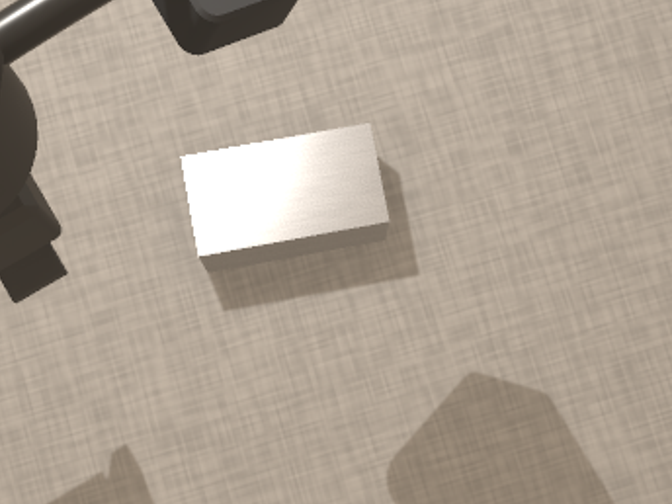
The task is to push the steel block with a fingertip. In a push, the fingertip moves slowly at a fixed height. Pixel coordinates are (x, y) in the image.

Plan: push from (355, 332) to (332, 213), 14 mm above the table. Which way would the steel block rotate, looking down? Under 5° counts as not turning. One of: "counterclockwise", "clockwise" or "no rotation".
counterclockwise
